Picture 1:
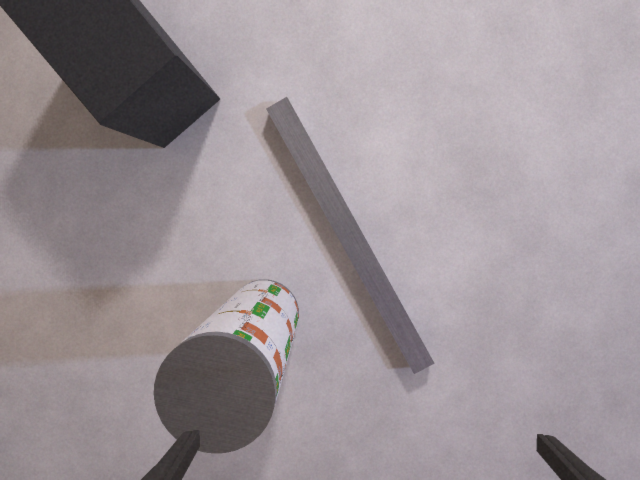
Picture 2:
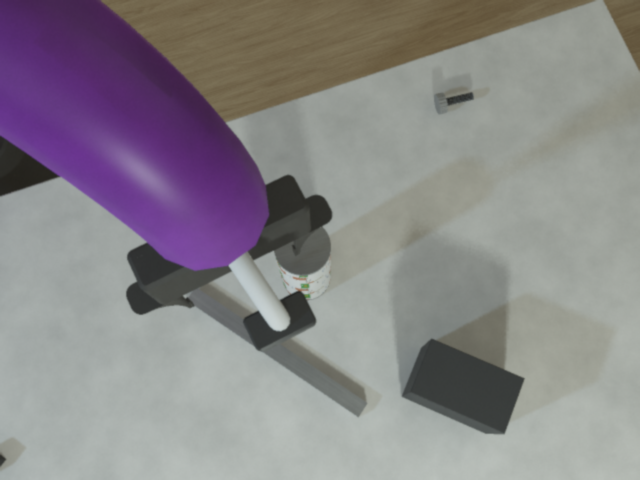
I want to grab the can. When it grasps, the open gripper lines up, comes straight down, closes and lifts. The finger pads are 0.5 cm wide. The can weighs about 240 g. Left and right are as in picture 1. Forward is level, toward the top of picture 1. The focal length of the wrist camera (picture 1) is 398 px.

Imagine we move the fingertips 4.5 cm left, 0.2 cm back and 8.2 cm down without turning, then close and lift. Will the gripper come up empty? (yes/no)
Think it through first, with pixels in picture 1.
Open fingertips: (164, 343) and (353, 344)
Their height above the table: 11.2 cm
Way in: clear.
The fingers overlap it by 2.2 cm from their tips.
They only catch its edge, so the first finger pushes it aside.
Answer: yes
